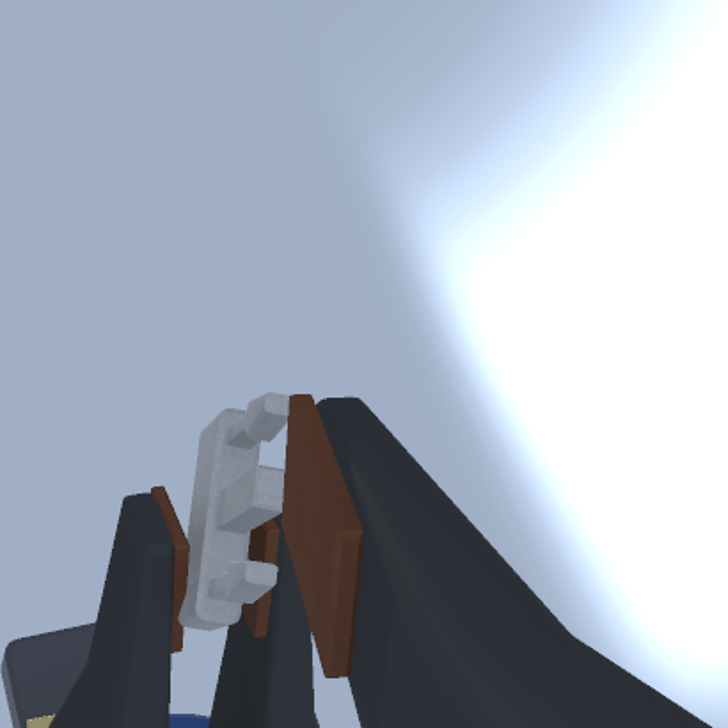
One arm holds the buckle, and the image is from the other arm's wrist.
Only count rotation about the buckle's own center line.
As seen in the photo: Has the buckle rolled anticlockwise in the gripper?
no
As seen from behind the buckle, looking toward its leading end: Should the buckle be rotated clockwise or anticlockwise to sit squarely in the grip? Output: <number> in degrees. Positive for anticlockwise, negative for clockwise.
-18.8
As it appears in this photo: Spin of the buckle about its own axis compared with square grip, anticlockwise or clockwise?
clockwise
